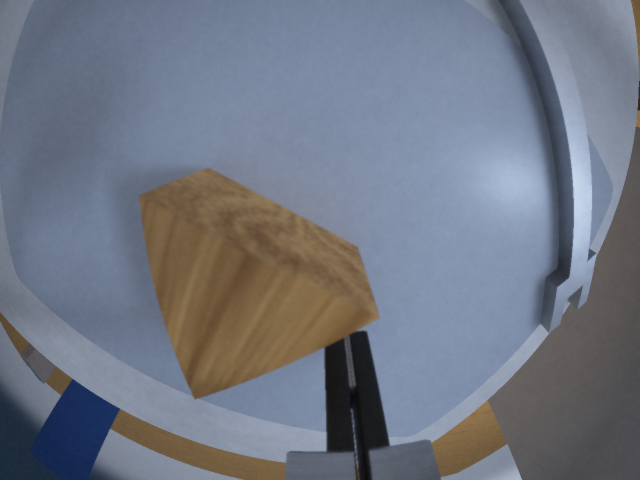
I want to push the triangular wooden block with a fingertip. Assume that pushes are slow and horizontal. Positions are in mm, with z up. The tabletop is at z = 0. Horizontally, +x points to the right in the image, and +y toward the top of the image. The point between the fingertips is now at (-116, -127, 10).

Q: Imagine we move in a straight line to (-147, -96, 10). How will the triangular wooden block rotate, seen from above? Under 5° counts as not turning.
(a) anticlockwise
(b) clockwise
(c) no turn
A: c
